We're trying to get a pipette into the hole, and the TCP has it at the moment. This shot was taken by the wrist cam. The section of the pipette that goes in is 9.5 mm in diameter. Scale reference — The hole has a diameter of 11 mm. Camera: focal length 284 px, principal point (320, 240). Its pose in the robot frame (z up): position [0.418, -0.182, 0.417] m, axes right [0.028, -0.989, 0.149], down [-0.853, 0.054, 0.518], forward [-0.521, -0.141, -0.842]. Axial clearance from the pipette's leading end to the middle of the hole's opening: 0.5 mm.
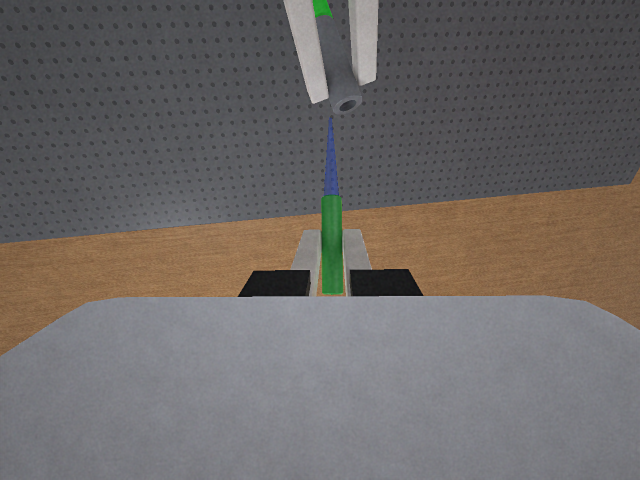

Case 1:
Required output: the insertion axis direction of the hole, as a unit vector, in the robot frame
[0.76, 0.26, -0.60]

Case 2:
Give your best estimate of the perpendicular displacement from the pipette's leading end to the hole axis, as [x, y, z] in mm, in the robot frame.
[7.6, -9.8, 5.4]

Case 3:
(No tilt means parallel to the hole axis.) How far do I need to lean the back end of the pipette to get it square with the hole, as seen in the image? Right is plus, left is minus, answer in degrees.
17°

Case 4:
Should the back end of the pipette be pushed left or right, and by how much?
Right, 17°

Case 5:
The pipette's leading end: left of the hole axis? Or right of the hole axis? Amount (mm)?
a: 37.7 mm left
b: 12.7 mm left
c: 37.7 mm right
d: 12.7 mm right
b

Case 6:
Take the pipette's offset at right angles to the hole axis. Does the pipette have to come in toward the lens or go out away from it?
in

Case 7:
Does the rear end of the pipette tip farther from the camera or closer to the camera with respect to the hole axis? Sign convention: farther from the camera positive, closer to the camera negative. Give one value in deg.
-8

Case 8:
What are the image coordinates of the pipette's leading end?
(330, 118)

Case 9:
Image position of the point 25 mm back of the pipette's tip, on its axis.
(330, 155)

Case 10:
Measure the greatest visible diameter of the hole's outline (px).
19

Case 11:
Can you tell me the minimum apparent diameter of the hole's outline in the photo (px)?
8

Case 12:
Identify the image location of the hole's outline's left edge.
(339, 109)

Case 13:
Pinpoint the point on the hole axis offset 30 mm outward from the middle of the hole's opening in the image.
(364, 151)

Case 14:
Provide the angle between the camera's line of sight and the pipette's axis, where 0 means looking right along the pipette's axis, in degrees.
59

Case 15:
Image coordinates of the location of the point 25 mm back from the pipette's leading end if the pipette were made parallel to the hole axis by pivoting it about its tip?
(343, 154)

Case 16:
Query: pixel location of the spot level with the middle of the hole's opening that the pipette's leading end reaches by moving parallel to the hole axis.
(330, 117)
